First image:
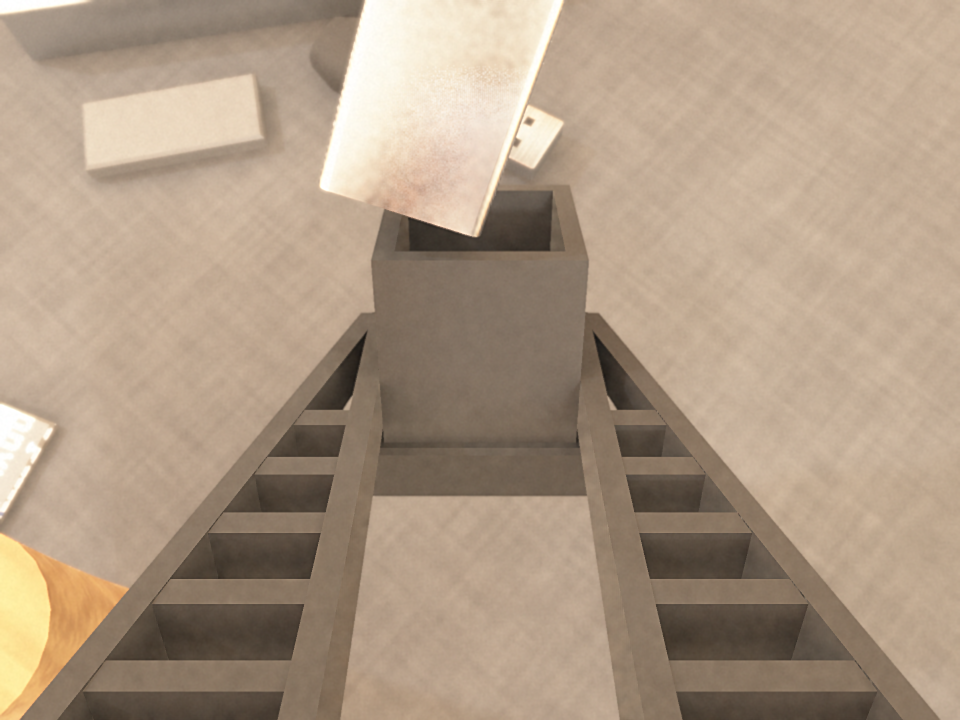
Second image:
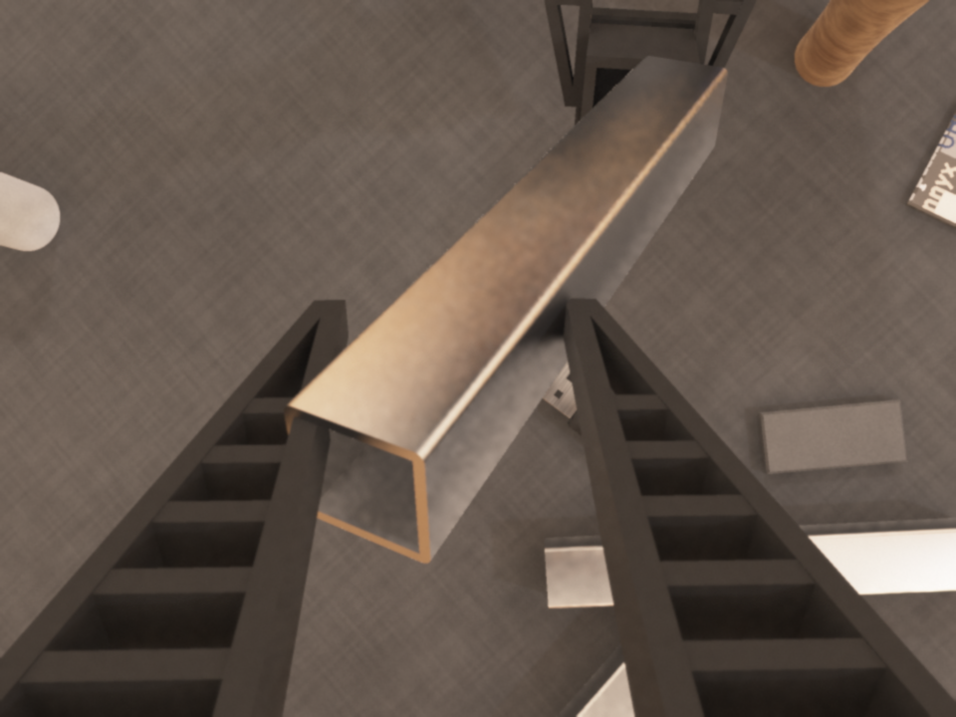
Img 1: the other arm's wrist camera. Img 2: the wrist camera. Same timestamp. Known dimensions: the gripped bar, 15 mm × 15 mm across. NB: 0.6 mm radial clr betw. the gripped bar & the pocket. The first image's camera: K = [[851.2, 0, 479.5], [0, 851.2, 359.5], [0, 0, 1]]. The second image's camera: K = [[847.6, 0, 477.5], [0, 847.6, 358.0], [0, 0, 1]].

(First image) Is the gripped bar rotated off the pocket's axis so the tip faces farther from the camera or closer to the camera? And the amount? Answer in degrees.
Closer, 1°
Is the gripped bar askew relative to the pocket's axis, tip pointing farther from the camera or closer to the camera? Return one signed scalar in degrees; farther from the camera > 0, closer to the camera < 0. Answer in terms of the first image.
-1
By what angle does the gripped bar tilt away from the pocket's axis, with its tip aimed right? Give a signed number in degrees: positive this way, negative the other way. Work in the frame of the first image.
-19
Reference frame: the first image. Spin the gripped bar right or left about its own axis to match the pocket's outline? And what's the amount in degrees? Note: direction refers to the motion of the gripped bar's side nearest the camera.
Left, 1°
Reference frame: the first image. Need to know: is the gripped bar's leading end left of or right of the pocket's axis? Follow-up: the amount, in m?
Left, 0.0073 m
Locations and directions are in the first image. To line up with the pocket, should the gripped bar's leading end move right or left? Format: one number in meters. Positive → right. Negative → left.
0.0073
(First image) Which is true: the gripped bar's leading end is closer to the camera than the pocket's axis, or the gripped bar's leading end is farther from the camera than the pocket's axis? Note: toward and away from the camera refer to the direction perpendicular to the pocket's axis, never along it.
Closer
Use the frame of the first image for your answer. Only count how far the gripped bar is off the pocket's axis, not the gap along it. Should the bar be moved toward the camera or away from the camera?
away from the camera
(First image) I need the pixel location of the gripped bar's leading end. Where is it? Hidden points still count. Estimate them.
(405, 186)
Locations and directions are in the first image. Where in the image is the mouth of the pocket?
(480, 218)
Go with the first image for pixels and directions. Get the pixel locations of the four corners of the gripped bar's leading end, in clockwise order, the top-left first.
(338, 139), (478, 185), (481, 239), (316, 187)
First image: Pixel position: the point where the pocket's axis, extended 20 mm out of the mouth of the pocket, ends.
(480, 10)
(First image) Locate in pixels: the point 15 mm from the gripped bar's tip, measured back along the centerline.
(453, 27)
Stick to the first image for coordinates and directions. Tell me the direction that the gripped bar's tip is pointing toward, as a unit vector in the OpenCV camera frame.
[-0.32, 0.82, 0.46]
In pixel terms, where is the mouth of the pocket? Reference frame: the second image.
(635, 113)
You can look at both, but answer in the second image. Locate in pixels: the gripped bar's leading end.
(679, 103)
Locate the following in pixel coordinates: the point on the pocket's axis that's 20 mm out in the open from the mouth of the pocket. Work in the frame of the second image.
(636, 157)
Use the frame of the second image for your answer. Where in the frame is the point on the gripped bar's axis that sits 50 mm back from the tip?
(572, 231)
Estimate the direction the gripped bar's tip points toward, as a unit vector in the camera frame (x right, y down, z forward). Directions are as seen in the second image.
[0.46, -0.56, 0.69]
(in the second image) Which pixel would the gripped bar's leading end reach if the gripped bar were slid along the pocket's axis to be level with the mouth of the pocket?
(678, 94)
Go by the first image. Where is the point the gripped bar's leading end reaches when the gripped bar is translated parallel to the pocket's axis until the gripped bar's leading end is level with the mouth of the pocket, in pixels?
(407, 235)
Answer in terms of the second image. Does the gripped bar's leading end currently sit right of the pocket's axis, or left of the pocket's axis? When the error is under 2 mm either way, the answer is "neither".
Right
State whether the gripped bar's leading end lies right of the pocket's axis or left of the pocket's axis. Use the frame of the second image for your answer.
Right
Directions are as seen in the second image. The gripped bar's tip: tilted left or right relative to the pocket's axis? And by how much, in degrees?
Right, 19°
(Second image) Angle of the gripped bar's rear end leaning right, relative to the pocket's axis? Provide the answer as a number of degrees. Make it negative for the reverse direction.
-19
